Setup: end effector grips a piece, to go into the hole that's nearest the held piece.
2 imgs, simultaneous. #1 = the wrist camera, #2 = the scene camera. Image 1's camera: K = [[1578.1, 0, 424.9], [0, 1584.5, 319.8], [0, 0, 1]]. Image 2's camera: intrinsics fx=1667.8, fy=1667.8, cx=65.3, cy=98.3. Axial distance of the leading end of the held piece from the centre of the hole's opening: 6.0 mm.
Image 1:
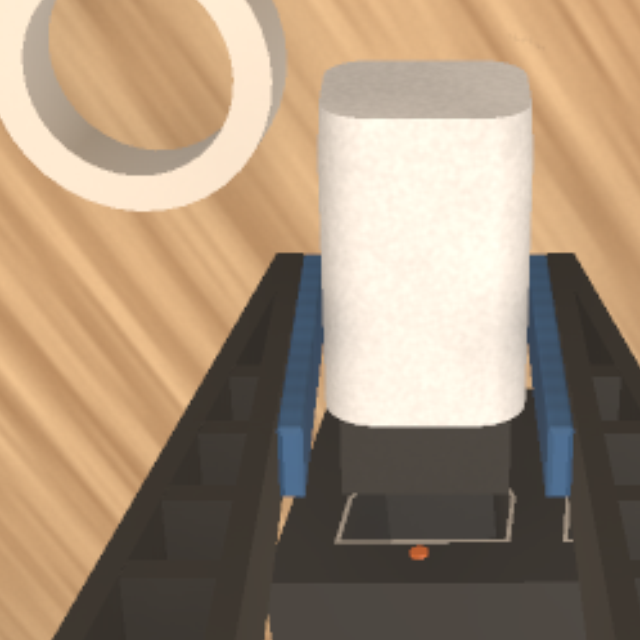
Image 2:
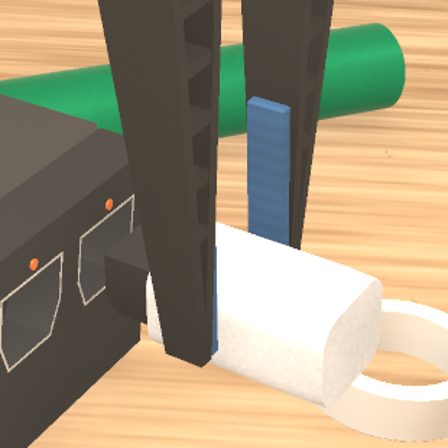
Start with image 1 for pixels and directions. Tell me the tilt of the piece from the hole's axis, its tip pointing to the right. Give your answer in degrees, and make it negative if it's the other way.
-5
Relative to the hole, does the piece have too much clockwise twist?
No.
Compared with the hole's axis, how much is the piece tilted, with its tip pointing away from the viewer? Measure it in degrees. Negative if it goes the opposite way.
3
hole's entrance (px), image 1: (429, 504)
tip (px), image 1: (425, 459)
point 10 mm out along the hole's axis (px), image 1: (422, 429)
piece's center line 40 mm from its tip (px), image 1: (425, 131)
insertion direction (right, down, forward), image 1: [0.08, 0.90, 0.42]
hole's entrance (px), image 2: (105, 252)
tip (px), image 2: (134, 262)
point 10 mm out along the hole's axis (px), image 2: (153, 268)
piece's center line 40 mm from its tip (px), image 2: (328, 333)
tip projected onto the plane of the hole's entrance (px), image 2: (105, 252)
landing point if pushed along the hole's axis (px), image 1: (429, 504)
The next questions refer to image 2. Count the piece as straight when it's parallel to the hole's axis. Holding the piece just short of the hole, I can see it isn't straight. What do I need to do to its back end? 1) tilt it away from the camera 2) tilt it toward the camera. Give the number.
1
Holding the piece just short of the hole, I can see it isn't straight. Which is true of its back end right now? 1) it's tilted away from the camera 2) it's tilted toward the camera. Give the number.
2
